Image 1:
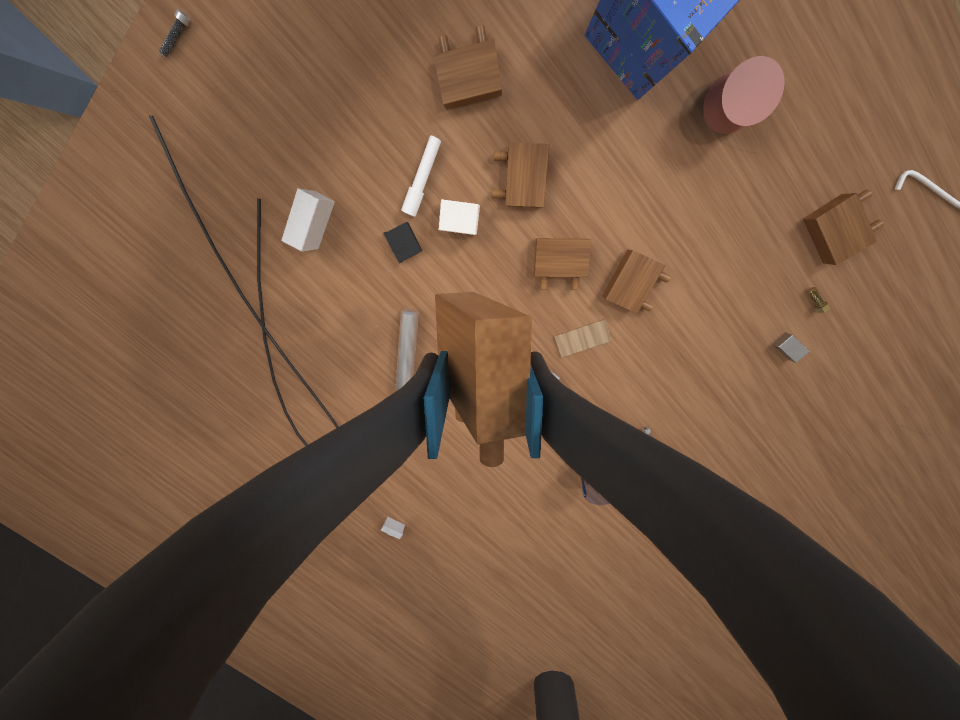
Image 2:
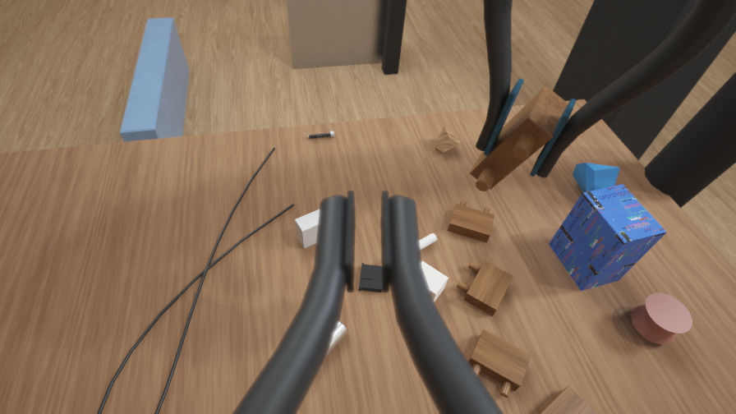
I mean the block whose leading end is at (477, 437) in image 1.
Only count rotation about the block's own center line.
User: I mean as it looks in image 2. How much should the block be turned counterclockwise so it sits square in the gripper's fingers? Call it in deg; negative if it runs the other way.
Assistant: 18
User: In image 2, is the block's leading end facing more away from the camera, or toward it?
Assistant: toward
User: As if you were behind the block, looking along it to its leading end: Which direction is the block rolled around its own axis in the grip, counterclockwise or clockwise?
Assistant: counterclockwise
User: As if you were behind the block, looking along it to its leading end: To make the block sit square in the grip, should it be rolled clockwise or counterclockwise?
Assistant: clockwise
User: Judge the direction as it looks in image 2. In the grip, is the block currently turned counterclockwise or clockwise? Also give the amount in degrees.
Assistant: clockwise, 18 degrees
